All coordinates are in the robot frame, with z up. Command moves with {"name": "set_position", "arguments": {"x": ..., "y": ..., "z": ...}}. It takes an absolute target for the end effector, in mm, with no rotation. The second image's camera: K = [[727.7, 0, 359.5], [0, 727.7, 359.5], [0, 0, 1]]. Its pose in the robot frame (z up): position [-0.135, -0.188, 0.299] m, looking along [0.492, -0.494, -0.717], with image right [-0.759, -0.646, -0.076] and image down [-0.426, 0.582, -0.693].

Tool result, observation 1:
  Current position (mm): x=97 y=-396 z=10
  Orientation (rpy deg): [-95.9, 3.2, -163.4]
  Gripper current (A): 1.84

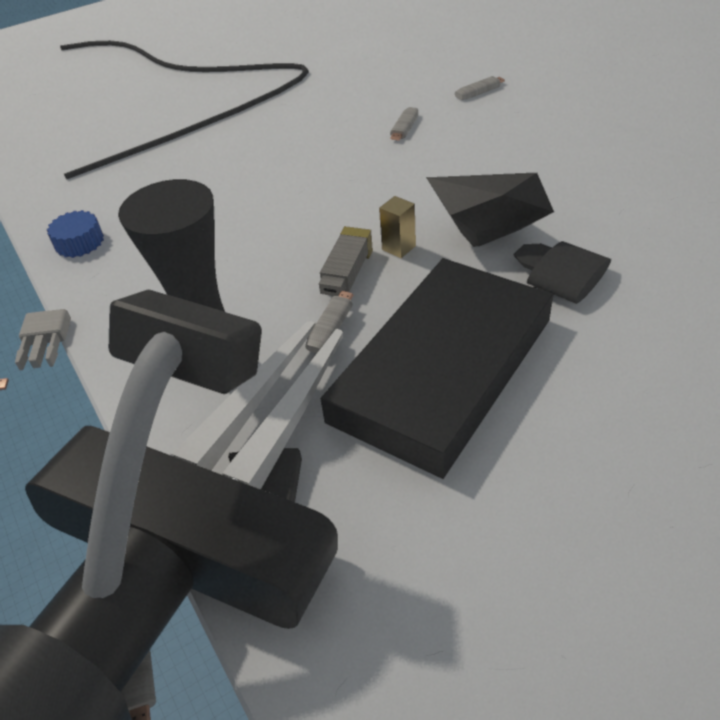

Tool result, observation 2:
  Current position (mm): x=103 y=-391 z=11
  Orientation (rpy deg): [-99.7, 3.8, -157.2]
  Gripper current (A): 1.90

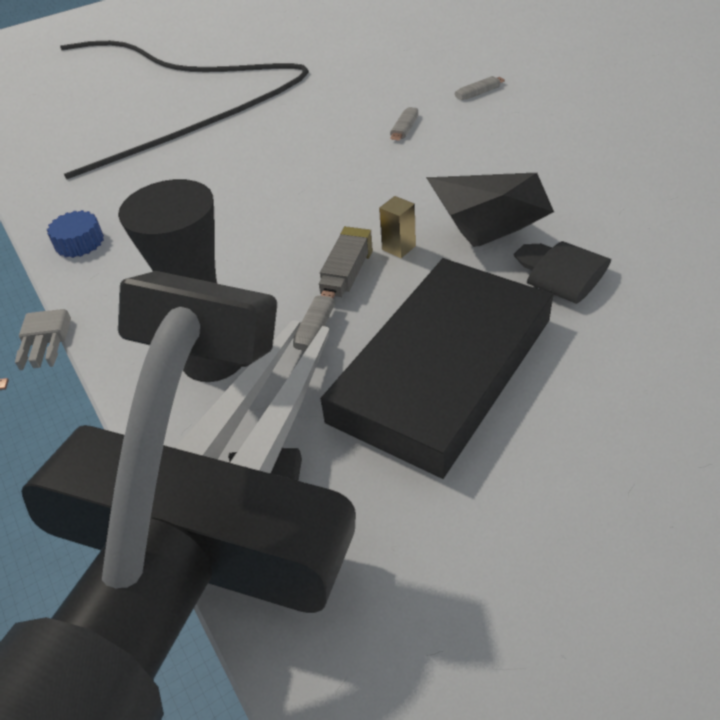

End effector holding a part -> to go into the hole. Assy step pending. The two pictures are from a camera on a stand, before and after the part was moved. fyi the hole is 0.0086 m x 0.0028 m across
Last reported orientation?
[-99.7, 3.8, -157.2]
